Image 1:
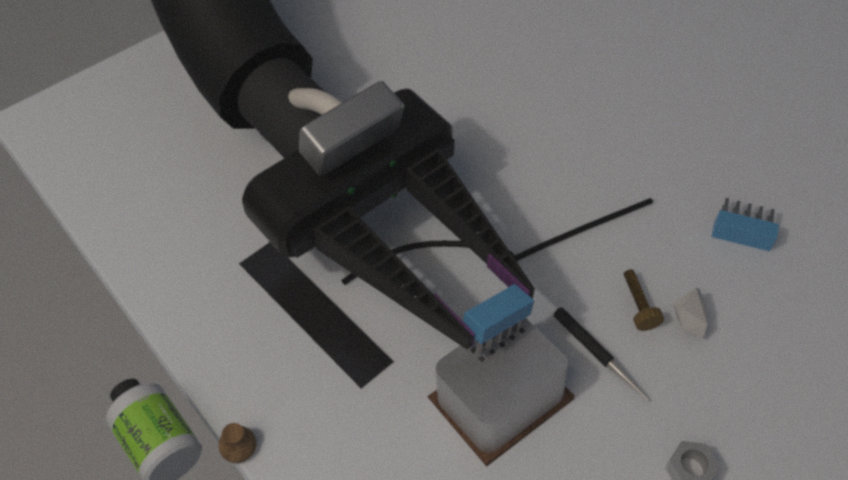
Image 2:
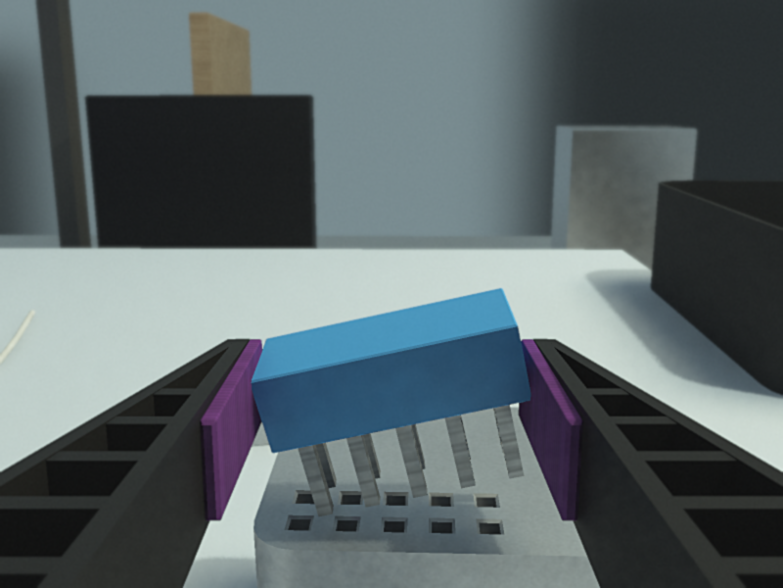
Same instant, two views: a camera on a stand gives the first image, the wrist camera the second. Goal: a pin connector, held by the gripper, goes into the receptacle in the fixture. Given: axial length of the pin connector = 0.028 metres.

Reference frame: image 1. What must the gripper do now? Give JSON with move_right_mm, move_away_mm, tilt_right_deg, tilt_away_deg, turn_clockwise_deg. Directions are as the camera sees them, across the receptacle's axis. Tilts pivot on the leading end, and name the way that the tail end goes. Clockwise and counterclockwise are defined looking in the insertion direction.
{"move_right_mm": 3.2, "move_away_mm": 2.6, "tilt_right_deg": -8, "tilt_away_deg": -10, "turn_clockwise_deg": 2}

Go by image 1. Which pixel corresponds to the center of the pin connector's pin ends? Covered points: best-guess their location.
(492, 337)

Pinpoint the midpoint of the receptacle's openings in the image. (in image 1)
(498, 339)

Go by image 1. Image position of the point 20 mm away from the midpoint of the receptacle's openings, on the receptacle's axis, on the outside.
(498, 321)

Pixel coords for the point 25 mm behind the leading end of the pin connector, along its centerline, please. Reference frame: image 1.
(499, 309)

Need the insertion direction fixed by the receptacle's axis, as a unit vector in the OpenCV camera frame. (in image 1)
[0.05, 0.62, 0.78]

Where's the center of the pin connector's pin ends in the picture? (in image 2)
(419, 479)

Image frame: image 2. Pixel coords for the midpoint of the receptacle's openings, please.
(395, 511)

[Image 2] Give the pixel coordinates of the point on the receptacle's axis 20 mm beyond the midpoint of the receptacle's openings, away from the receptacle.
(394, 405)

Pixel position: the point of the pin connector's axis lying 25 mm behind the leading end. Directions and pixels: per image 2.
(385, 346)

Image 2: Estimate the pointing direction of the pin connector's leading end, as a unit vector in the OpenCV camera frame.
[0.22, 0.92, 0.32]

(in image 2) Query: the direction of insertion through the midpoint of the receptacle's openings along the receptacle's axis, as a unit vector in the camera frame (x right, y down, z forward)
[0.00, 0.95, 0.31]

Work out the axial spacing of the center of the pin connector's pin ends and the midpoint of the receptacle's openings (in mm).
6 mm

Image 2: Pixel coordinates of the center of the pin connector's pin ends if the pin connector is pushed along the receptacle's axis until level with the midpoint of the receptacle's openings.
(418, 512)

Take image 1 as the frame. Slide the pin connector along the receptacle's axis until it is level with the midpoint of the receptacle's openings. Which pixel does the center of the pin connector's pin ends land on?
(492, 343)
